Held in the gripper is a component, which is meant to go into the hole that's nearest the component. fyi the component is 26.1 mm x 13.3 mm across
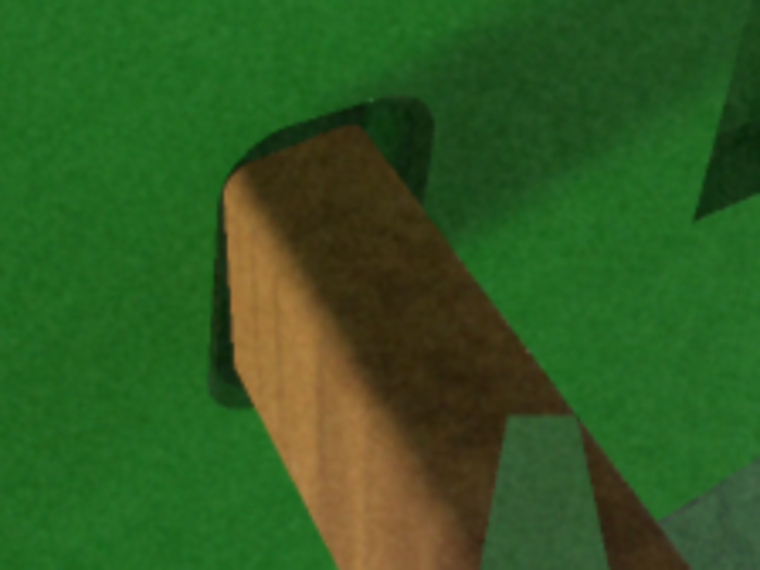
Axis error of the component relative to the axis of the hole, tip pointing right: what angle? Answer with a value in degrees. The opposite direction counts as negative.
0
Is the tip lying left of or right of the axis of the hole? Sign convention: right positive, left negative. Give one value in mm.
-2
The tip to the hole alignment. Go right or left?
right
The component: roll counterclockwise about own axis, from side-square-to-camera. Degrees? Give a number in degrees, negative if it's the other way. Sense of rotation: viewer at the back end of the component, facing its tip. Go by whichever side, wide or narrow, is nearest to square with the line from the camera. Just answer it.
-20
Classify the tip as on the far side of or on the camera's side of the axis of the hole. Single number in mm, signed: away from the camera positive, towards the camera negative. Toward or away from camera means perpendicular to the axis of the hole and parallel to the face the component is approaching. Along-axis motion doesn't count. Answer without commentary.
-4
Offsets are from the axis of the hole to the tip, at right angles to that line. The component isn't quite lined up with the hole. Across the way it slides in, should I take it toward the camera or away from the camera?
away
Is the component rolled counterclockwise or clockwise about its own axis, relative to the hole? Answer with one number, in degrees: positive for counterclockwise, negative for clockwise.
6
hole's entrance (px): [322, 256]
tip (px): [295, 245]
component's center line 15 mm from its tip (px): [373, 371]
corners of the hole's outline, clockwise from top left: [236, 153], [427, 95], [392, 339], [219, 413]
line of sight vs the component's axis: 52°
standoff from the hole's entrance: 0 mm
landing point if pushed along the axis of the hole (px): [294, 244]
